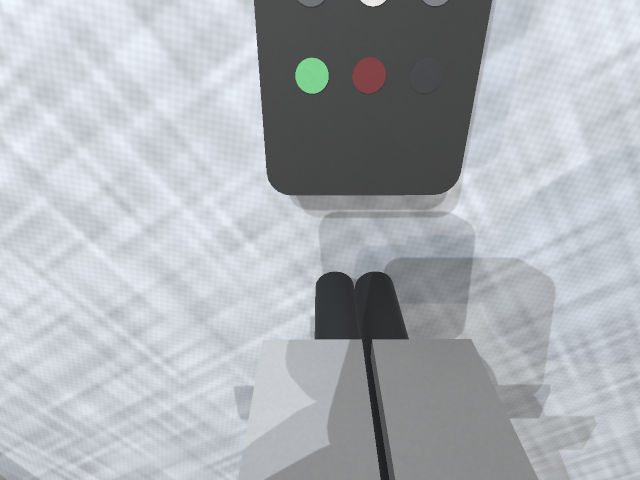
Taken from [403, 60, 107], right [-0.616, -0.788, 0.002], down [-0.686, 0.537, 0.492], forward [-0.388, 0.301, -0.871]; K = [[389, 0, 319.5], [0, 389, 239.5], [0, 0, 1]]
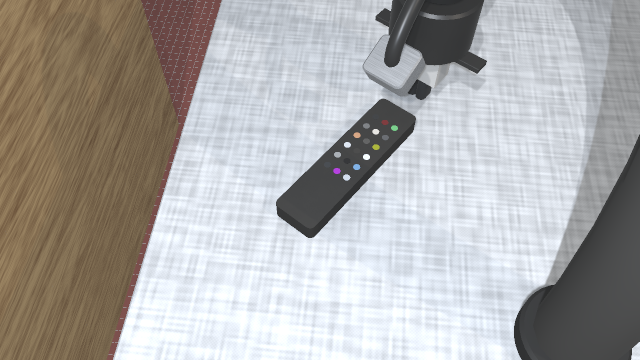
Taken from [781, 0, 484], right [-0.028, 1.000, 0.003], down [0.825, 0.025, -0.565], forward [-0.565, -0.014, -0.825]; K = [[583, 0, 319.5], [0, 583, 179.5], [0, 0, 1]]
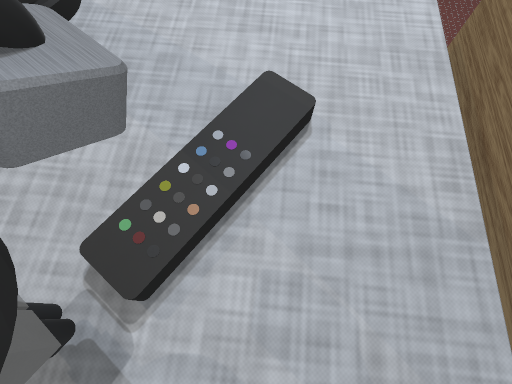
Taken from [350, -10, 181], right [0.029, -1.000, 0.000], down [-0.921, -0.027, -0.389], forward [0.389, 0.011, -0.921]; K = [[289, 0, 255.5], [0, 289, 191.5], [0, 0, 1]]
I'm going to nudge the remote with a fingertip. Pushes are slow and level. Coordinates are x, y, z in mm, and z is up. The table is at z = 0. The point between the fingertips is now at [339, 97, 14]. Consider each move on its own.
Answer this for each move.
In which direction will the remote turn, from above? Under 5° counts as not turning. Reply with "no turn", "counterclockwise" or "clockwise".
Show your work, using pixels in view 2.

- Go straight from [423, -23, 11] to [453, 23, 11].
Center of mass: [349, 163]
Path: [305, 151] to [351, 177]
Looking along the push, its line passes 13 mm right of the center of mass.
Pushing on the right turns it counterclockwise.
Answer: counterclockwise

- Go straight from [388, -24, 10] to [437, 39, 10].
Center of mass: [349, 163]
Path: [305, 125] to [367, 164]
Looking along the push, its line passes 10 mm left of the center of mass.
Pushing on the left turns it clockwise.
Answer: clockwise

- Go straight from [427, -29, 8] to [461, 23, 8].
Center of mass: [349, 163]
Path: [300, 156] to [350, 185]
Looking along the push, its line passes 20 mm right of the center of mass.
Pushing on the right turns it counterclockwise.
Answer: counterclockwise

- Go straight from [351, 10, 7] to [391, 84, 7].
Center of mass: [349, 163]
Path: [338, 101] to [408, 132]
Looking along the push, its line passes 69 mm left of the center of mass.
Pushing on the left turns it clockwise.
Answer: clockwise

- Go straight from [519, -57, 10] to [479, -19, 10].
Center of mass: [349, 163]
Path: [265, 233] to [306, 198]
The line of the push goes through the center of mass.
That leaves almost no lever to turn it.
Answer: no turn
